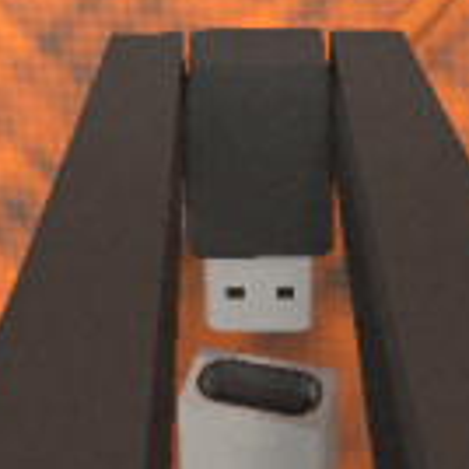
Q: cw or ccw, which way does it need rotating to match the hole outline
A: cw
